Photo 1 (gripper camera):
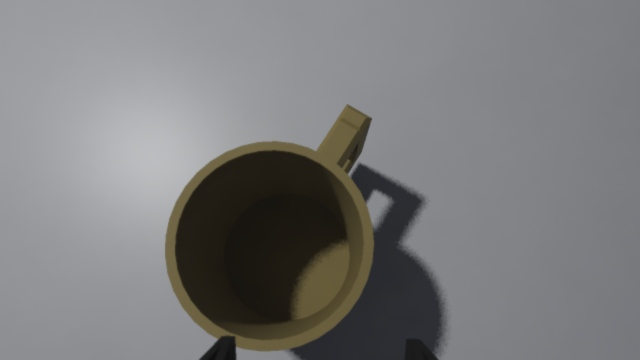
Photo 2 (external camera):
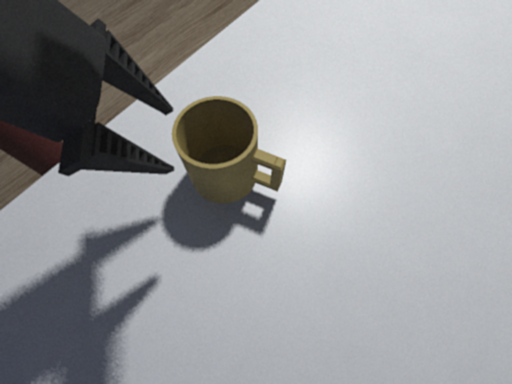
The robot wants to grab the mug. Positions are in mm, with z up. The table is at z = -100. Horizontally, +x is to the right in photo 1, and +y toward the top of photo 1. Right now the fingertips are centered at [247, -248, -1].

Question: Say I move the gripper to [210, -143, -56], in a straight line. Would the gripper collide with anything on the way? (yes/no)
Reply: yes

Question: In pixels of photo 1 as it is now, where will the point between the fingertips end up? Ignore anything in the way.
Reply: [243, 92]

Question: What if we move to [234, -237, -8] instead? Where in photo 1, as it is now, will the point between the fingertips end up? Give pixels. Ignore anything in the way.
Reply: [279, 304]

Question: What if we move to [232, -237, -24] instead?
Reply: [276, 303]

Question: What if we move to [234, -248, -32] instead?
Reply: [284, 336]
